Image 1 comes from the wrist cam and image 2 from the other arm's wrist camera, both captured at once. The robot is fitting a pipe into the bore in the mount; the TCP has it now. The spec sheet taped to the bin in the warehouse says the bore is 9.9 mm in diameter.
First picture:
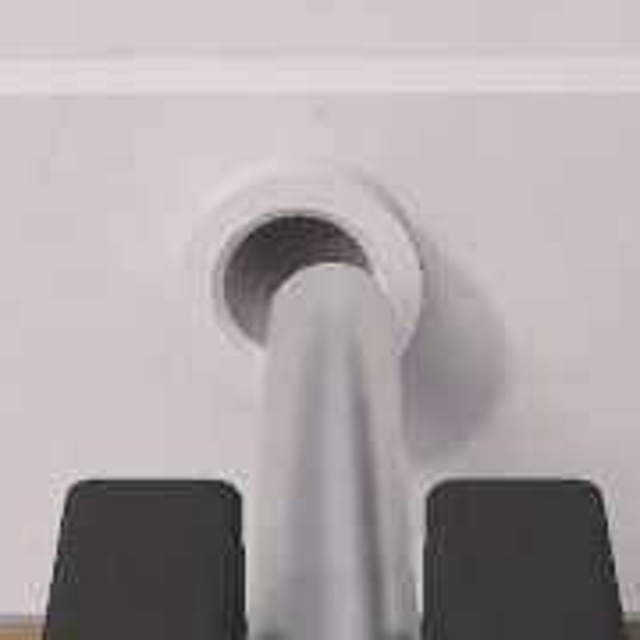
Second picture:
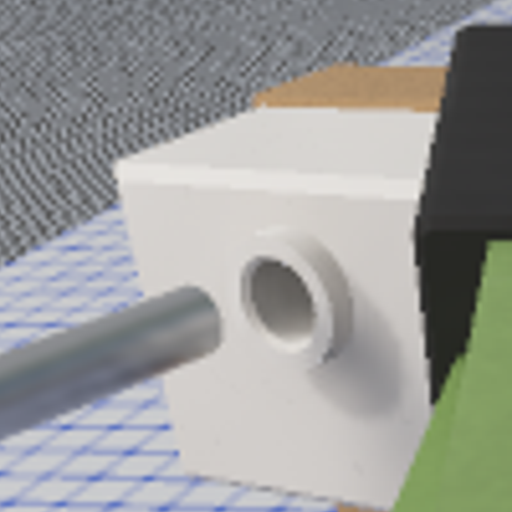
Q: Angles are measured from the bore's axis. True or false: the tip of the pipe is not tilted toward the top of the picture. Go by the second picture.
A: True
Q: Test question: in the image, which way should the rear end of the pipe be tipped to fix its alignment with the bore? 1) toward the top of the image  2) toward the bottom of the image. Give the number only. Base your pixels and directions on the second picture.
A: 2
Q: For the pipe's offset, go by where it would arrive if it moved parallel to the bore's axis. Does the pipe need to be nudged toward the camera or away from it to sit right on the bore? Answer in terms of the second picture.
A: Away from it
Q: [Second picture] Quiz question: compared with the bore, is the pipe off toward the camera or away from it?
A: Toward it
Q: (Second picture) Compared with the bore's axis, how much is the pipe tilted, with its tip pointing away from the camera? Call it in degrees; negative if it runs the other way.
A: 1.5
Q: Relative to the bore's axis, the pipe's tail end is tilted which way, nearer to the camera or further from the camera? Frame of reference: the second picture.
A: Nearer
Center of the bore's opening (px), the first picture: (299, 292)
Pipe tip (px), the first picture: (331, 325)
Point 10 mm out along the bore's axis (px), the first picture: (297, 354)
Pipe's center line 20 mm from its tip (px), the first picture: (332, 449)
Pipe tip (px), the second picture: (196, 320)
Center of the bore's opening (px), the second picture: (277, 304)
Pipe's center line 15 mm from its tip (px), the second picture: (83, 364)
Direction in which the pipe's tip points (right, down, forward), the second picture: [0.53, -0.26, 0.80]
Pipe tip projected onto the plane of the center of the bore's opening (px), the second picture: (285, 277)
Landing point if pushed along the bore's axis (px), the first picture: (331, 244)
